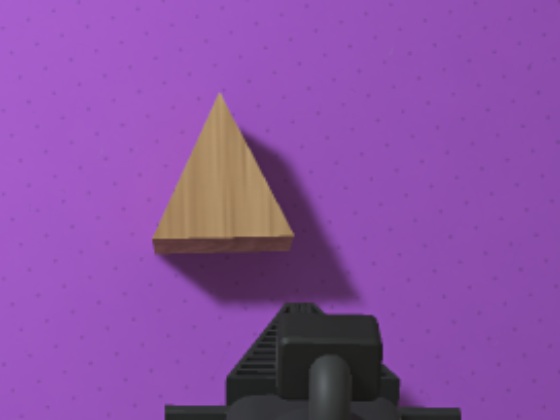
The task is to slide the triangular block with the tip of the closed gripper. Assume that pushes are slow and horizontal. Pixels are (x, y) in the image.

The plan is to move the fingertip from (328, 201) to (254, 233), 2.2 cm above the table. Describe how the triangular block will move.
It slides, and turns clockwise by about 40° (seen from above).
